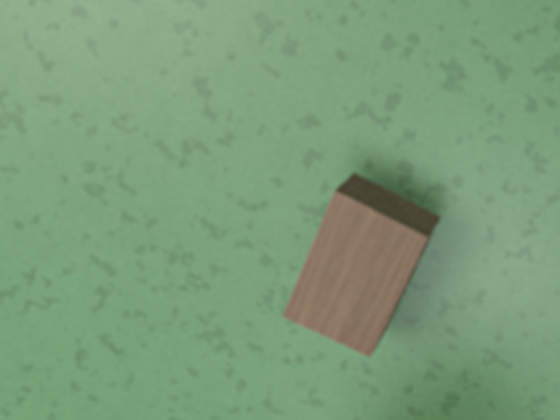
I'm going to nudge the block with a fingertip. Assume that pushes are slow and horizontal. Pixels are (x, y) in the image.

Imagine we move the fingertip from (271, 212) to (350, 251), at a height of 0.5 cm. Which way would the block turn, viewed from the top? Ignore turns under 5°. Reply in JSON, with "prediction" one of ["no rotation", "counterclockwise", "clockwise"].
{"prediction": "no rotation"}
